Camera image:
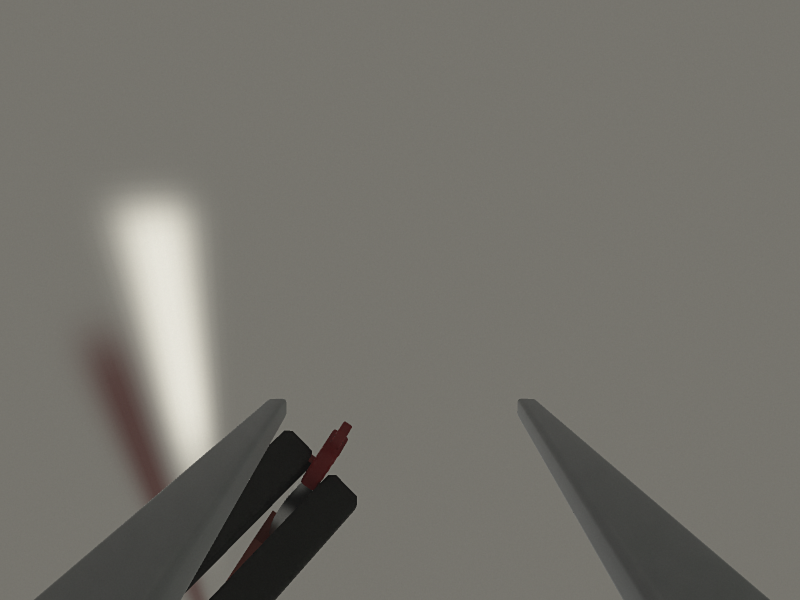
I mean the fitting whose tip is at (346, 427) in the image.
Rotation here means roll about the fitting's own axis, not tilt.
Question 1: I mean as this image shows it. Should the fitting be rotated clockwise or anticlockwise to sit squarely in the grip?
Clockwise
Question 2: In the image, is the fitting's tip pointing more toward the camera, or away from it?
Toward
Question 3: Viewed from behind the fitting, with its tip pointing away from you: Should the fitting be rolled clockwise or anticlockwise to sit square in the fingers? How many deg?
Anticlockwise, 14 degrees
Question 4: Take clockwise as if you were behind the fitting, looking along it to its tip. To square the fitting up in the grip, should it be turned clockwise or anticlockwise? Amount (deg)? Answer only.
Anticlockwise, 14 degrees
